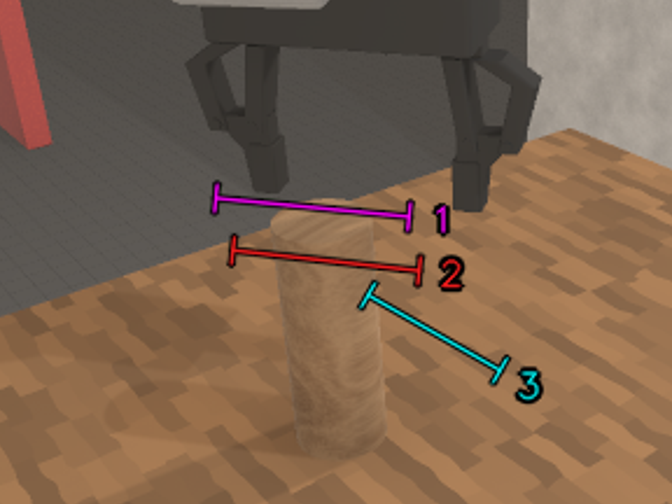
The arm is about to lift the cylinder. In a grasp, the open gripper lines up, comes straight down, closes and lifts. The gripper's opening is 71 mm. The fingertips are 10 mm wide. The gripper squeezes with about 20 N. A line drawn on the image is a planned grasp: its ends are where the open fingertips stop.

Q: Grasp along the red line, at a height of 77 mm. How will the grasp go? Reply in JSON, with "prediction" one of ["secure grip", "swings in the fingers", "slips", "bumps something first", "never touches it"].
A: {"prediction": "secure grip"}
